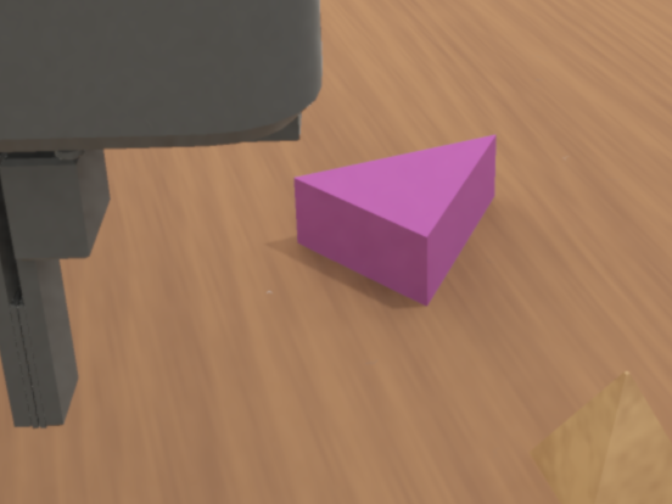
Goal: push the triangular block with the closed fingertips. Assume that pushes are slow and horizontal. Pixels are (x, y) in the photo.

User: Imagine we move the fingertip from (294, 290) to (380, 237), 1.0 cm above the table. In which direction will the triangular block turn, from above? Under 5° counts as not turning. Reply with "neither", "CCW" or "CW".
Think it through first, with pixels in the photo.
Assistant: In the photo, it goes mostly right.
The center of mass is at (407, 213). Projected to the push's height, it's at (407, 220).
The push's line passes through the center of mass.
Pushing right, through the center of mass, slides it with almost no turn.
Answer: neither
